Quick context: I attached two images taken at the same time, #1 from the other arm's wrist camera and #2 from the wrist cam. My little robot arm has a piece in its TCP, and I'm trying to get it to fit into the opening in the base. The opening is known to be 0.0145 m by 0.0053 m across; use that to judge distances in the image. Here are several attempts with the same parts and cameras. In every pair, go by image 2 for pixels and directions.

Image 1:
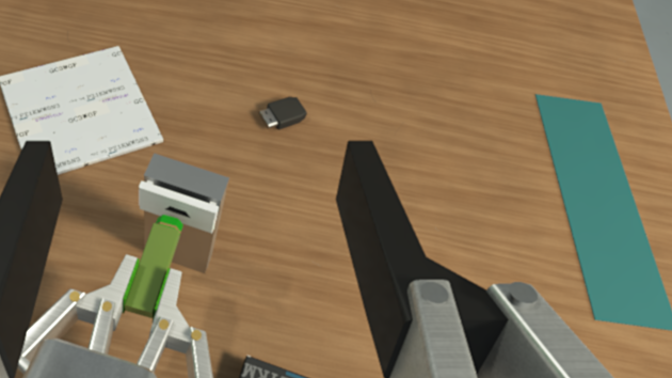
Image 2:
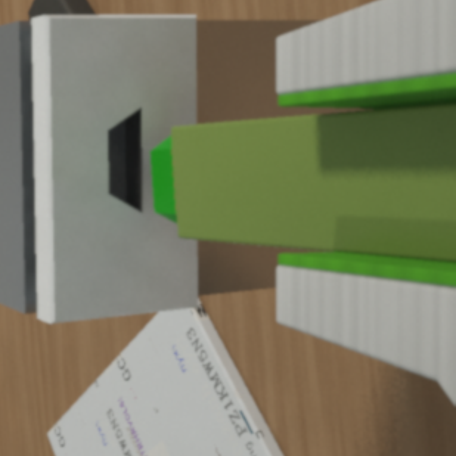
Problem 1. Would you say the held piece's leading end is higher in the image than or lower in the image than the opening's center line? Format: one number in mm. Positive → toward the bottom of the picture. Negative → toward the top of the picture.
2
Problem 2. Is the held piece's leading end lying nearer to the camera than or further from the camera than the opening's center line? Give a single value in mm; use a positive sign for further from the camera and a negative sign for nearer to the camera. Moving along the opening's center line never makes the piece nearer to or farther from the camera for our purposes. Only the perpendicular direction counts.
5
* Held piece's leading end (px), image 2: (167, 180)
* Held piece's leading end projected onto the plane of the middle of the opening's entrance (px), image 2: (152, 178)

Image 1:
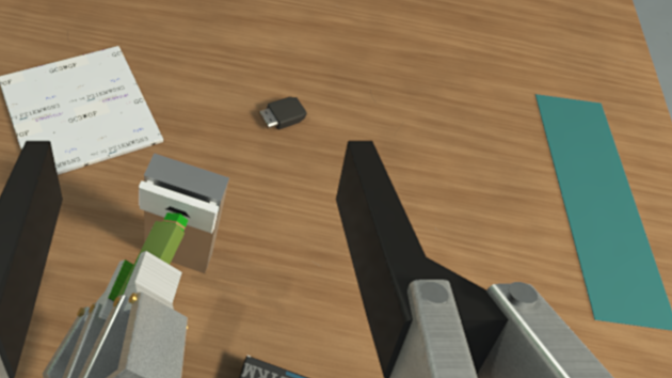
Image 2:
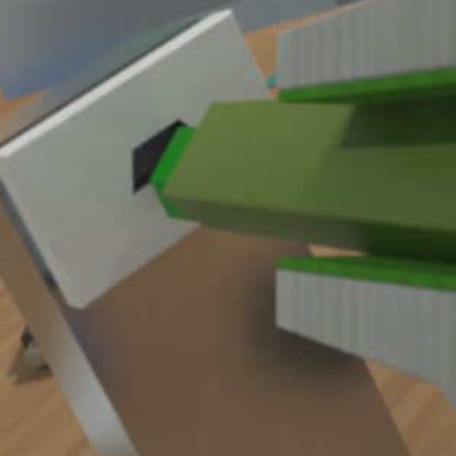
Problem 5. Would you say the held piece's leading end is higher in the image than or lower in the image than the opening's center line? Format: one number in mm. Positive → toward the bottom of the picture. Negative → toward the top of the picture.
2
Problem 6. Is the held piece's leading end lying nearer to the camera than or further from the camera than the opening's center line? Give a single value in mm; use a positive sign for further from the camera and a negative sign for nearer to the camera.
0
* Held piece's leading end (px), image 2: (176, 163)
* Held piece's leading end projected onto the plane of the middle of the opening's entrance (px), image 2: (167, 163)

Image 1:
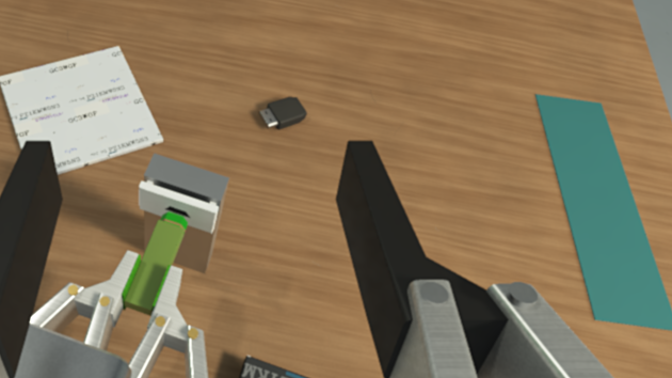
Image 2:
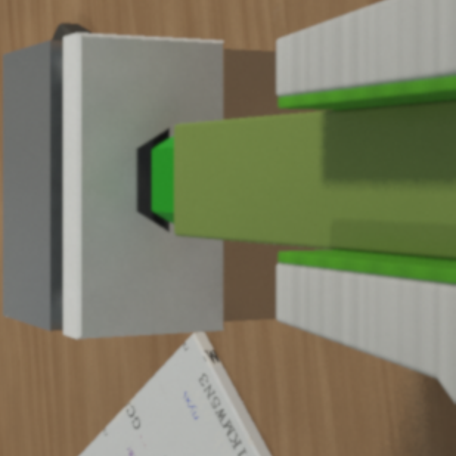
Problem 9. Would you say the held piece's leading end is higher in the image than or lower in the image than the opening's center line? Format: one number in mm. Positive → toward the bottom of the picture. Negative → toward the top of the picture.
0
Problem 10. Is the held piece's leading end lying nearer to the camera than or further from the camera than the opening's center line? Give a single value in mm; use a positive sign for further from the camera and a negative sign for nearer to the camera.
0
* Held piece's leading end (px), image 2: (167, 180)
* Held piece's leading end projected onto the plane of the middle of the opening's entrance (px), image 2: (153, 180)
